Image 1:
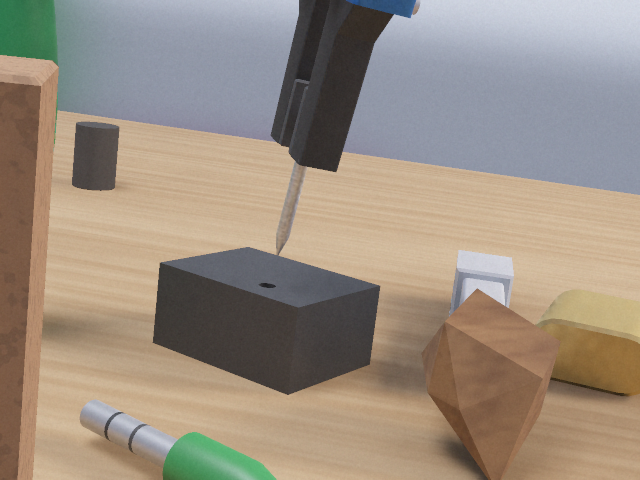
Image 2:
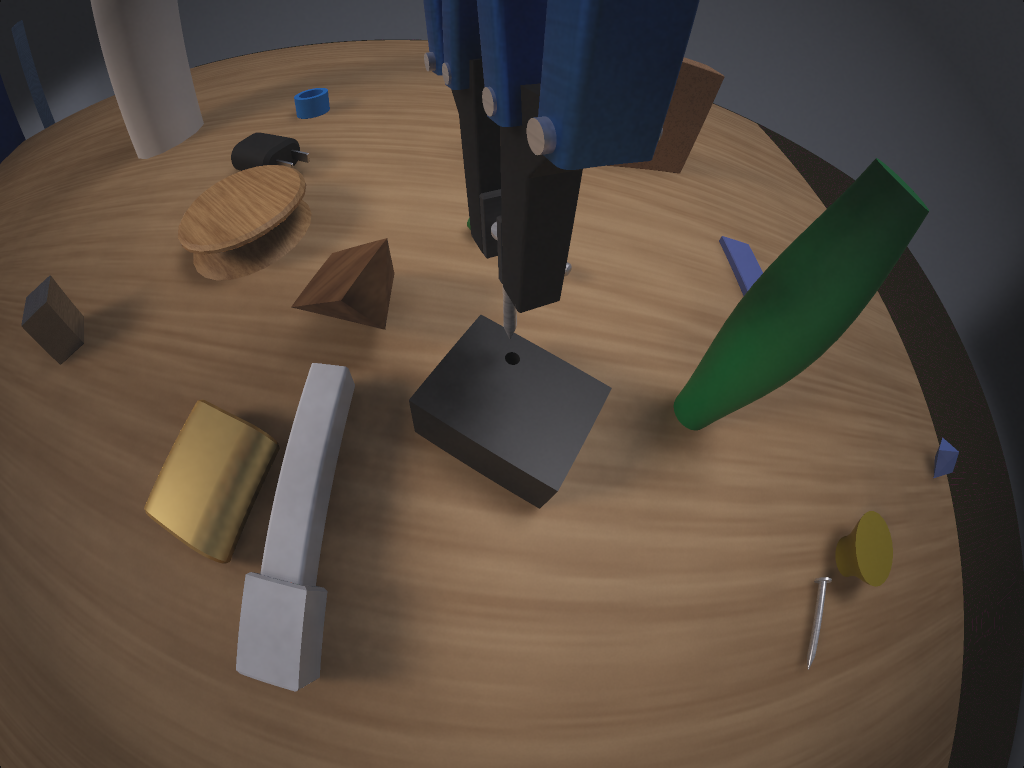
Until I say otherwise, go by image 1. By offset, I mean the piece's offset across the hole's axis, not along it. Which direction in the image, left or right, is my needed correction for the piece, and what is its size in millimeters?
Left, 2 mm
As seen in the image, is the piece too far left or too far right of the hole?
Too far right
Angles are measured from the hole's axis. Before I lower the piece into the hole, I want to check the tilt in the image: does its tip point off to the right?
No
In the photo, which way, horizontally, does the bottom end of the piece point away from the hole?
Left
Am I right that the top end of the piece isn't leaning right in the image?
No
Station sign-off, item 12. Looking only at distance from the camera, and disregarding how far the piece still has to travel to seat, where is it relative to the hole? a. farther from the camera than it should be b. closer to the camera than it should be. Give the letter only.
b
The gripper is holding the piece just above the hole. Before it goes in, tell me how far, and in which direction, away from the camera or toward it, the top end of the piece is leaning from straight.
3 degrees, toward the camera
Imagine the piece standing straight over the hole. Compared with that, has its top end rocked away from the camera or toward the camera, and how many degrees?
Toward the camera, 3 degrees.
